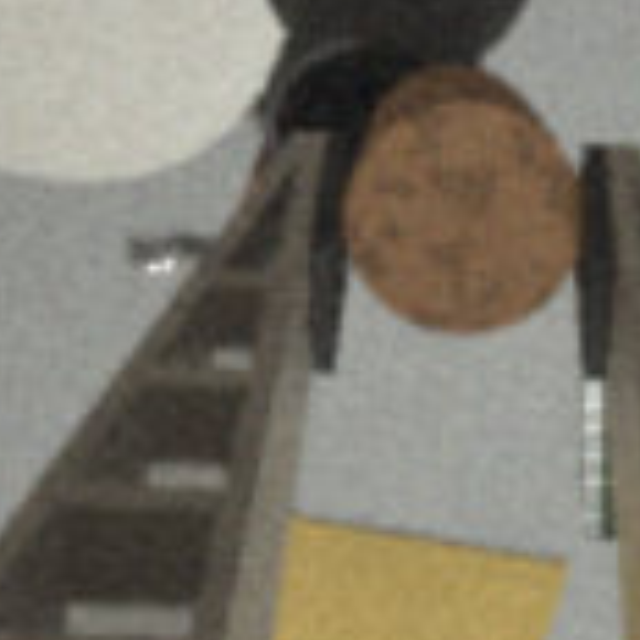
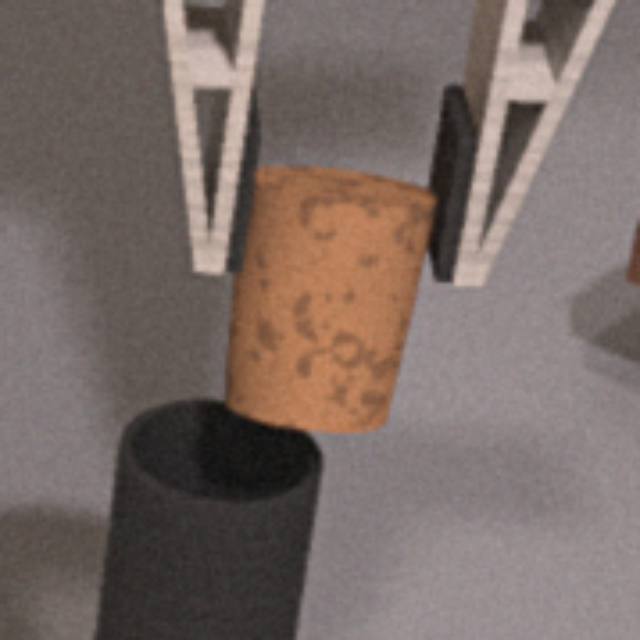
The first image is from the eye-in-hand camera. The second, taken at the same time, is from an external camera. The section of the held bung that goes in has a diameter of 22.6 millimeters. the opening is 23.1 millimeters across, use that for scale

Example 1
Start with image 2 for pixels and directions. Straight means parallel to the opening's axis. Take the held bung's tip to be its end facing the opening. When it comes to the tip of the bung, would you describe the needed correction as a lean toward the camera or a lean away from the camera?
Away
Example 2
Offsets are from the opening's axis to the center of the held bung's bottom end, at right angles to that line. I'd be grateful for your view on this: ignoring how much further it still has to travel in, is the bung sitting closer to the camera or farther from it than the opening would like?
farther
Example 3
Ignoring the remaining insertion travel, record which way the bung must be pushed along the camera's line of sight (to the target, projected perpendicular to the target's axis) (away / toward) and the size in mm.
Toward, 3 mm
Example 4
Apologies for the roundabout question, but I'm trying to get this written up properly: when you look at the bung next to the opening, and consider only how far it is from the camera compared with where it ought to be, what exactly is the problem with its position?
It's too far from the camera
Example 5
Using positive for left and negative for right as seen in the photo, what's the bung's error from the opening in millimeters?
-10 mm
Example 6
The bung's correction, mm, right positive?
-10 mm
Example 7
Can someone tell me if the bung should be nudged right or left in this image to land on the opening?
It should be nudged left.
